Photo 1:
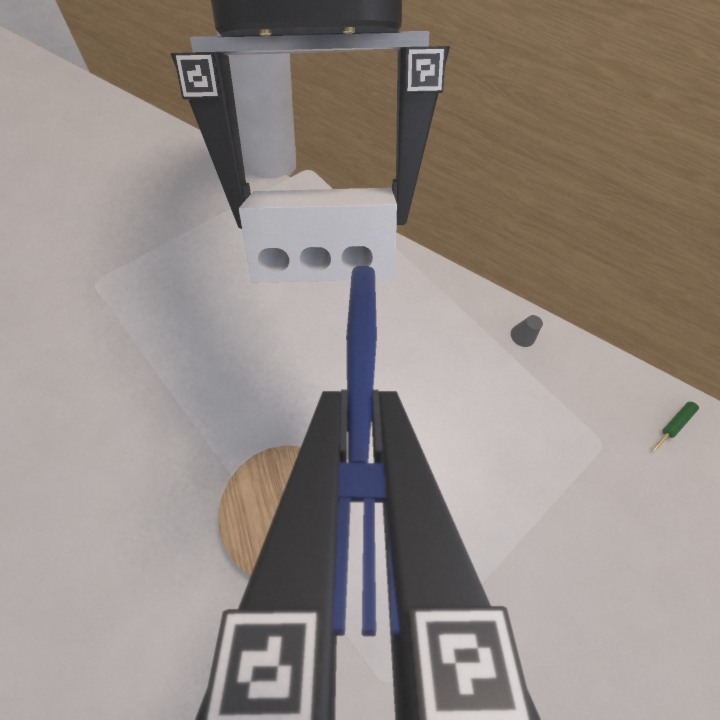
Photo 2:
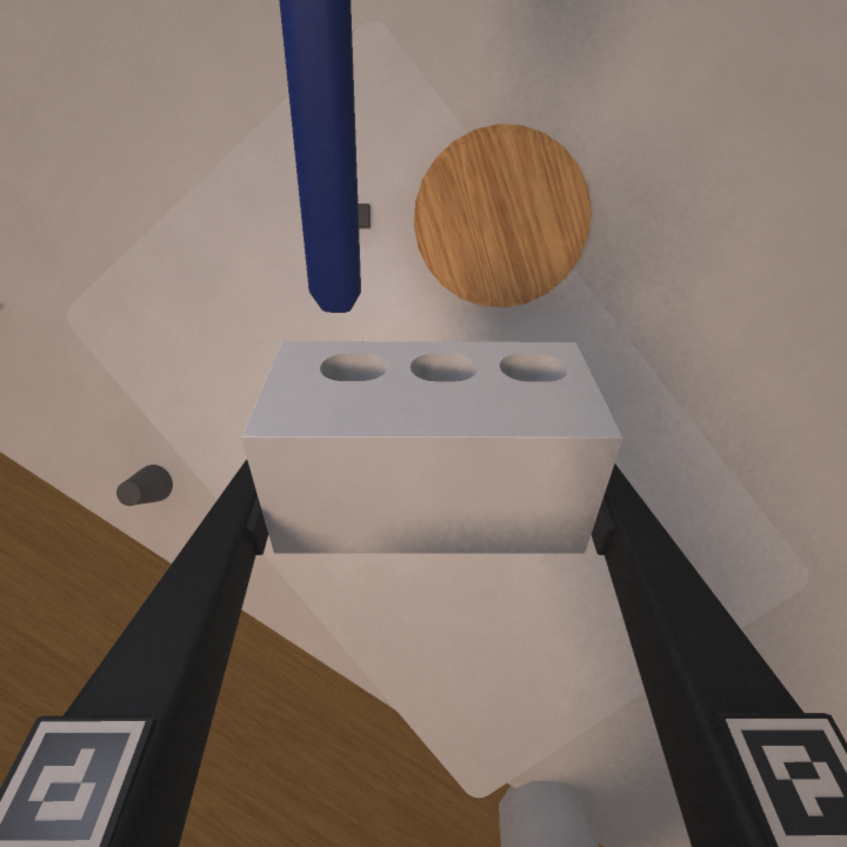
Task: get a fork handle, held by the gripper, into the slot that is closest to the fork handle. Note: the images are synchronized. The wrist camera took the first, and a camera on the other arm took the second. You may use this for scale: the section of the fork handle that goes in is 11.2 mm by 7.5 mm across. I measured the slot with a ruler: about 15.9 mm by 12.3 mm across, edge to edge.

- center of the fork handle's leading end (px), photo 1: (363, 270)
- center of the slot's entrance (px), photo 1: (357, 257)
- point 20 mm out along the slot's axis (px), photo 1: (357, 272)
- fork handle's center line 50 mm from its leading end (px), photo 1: (362, 321)
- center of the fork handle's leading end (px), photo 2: (336, 308)
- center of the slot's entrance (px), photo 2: (354, 366)
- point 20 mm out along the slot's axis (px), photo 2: (346, 285)
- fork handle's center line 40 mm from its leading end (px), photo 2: (321, 89)
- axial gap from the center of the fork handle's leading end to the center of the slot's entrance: 14 mm
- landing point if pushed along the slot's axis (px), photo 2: (342, 364)
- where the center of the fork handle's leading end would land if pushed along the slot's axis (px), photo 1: (362, 259)

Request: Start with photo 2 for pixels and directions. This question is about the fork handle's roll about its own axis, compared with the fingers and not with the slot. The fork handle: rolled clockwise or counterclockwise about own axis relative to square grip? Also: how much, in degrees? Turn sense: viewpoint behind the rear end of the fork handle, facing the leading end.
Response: 0.0°

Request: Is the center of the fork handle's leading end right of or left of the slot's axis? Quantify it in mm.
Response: left, 3 mm

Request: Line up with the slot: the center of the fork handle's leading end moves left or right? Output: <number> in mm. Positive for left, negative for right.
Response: -3

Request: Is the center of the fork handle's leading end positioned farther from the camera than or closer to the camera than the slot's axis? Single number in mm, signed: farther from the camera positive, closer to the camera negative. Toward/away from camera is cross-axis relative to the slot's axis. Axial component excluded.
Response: 1

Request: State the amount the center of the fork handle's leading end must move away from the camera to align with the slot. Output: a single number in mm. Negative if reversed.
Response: -1

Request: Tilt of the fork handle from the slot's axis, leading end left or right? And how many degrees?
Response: left, 2.0°

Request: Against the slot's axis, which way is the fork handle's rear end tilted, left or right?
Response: right

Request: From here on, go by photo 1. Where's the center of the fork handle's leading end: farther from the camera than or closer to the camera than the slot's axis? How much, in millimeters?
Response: farther, 1 mm

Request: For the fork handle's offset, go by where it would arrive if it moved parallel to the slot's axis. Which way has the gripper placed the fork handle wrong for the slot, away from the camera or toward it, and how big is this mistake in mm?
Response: Away from the camera, 1 mm.
